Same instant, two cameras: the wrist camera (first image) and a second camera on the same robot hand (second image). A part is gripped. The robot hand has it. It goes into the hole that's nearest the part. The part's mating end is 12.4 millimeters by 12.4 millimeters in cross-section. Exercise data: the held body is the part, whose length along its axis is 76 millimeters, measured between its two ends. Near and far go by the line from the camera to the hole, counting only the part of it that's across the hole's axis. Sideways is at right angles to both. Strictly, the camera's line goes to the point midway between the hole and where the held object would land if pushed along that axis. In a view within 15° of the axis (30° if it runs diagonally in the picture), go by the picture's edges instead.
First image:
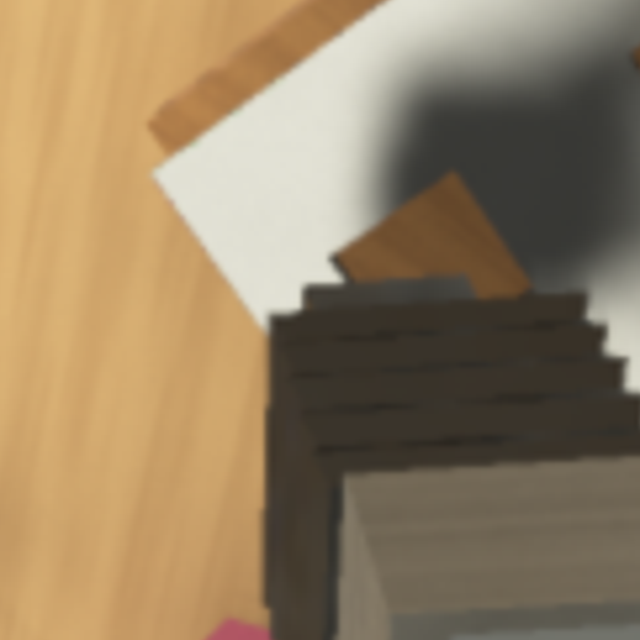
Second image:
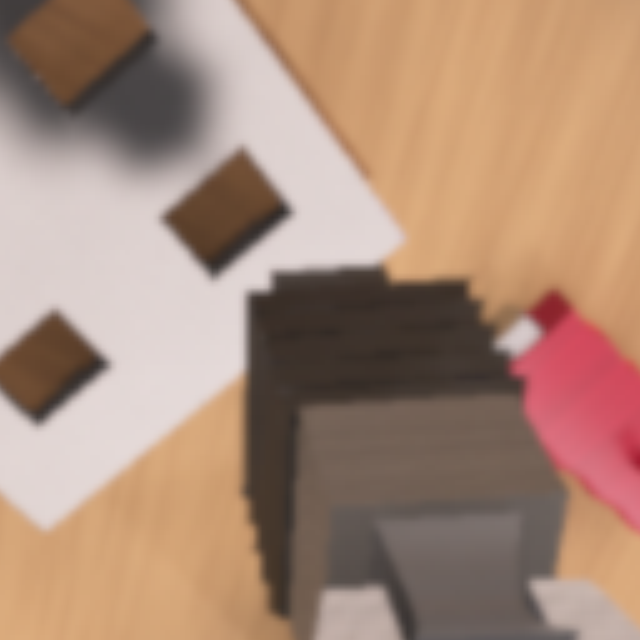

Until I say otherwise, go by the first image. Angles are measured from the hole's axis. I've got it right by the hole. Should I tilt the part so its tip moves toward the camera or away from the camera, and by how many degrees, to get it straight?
Tip away from the camera, 4°
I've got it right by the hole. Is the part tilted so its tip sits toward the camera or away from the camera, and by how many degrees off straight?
Tip toward the camera, 4°
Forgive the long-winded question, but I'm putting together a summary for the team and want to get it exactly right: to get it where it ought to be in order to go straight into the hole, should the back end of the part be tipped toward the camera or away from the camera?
Toward
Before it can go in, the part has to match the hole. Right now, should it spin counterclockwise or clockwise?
counterclockwise
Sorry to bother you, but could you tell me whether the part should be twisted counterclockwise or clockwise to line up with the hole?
Counterclockwise
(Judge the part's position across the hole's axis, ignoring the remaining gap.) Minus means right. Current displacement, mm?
2.3 mm
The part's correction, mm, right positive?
2.3 mm
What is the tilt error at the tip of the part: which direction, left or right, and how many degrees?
Left, 16°
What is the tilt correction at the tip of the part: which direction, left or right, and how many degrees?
Right, 16°
